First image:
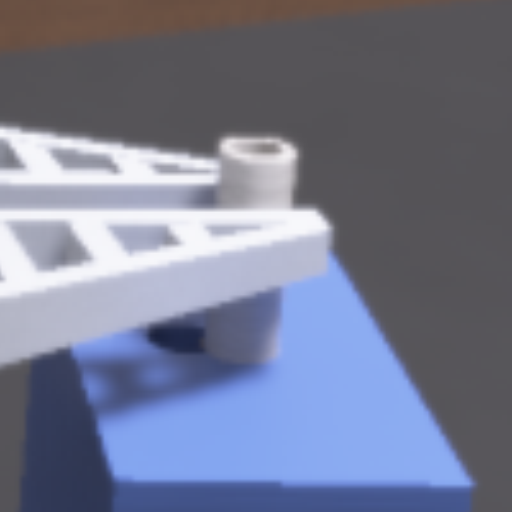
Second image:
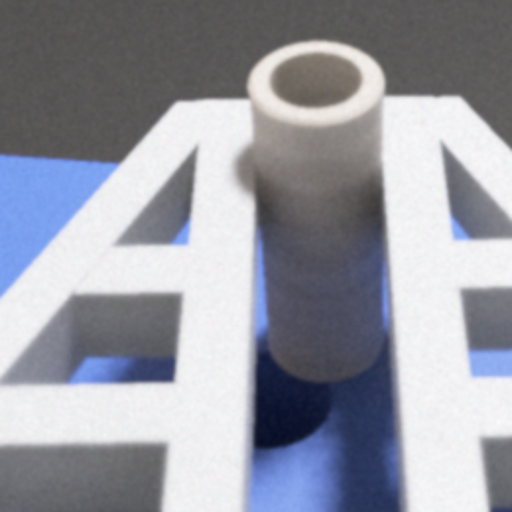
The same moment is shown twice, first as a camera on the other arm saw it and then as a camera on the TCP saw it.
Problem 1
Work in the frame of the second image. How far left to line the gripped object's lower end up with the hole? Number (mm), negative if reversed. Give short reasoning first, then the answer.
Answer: Leading end at (326, 337), hole at (270, 398)
Gap along the axis ≈ 0.2 mm
Pushed straight in, it lands at (326, 339)
Its miss has a component of 57.5 px right
Scale that way ≈ 15.86 px/mm
Offset = 57.5 / 15.86 = 3.6 mm
Final answer: 3.6

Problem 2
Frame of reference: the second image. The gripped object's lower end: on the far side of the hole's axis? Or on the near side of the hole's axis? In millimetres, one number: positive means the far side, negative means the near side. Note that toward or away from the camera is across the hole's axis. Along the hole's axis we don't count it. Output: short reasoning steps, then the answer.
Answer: The second image: leading end at (326, 337), hole at (270, 398)
The first image: leading end at (240, 349), hole at (184, 338)
Let g be the gap along the axis, d the offset away from the second image's camera, and s the offset to the right in the second image
s ≈ 3.6 mm
In the second image it looks 3.6 mm out along the axis: 0.64 g + 0.77 d - 0.03 s = 3.6
In the first image it looks -0.5 mm out along the axis: 0.93 g + 0.13 d - 0.35 s = -0.5
Solving: g = 0.2 mm, d = 4.7 mm
Final answer: 4.7

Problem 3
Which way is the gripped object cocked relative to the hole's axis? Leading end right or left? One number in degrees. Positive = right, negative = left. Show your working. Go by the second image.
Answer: Leading end at (326, 337)
20 mm back along its center line: (316, 91)
If it were straight, that would be at (322, 90)
The difference has a component of 6.4 px left
At about 18.06 px/mm, that's 6.4 / 18.06 = 0.4 mm
Its back end leans asin(0.4 / 20) = 1° that way, so its leading end points right
Final answer: 1

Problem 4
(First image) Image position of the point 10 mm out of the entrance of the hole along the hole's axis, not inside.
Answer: (192, 244)

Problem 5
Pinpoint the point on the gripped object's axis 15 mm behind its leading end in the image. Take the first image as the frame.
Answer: (252, 205)

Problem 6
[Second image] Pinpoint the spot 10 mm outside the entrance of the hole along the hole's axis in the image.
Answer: (264, 283)

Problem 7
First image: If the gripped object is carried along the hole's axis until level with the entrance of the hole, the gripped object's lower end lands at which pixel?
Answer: (240, 351)

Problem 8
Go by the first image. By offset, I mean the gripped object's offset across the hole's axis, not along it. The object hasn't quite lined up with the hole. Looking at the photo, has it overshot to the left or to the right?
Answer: It has overshot to the right.

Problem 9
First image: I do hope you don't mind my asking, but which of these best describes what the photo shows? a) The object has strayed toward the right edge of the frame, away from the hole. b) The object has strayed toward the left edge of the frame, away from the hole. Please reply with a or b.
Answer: a
